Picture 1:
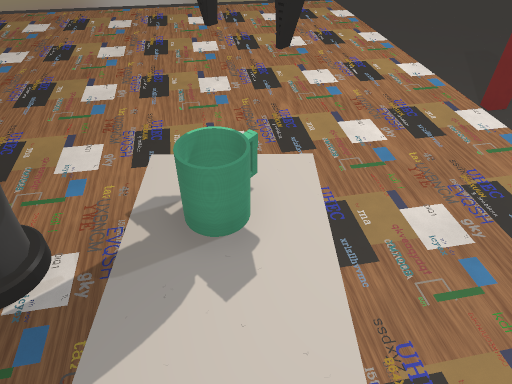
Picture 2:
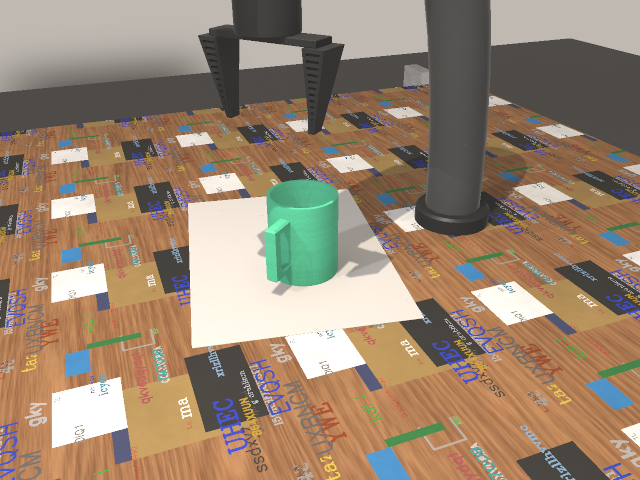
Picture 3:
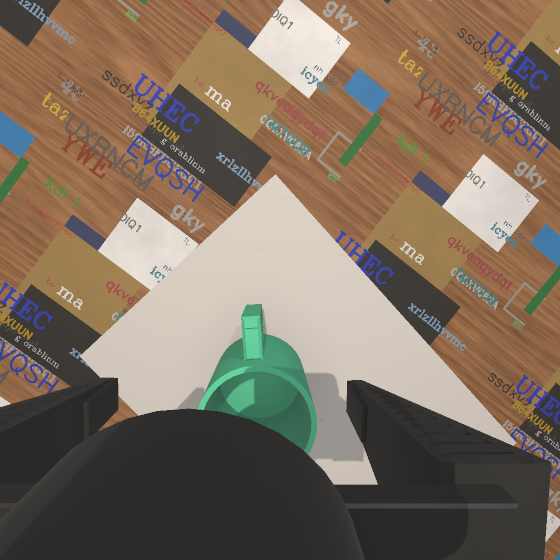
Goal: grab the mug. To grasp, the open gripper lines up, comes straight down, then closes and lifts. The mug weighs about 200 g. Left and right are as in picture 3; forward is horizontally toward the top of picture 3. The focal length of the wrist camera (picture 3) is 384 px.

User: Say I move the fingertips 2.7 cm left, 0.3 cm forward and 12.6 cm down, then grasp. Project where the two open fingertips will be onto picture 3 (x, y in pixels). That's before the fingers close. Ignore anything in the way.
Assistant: [150, 321] and [271, 323]

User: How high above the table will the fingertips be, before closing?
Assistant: 5.1 cm

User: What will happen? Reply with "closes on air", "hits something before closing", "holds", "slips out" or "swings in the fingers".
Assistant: holds

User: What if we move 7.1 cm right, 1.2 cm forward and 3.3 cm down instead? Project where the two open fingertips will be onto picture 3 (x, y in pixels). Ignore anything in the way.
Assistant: [308, 339] and [489, 342]

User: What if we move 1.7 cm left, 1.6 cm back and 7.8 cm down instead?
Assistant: [142, 370] and [288, 372]
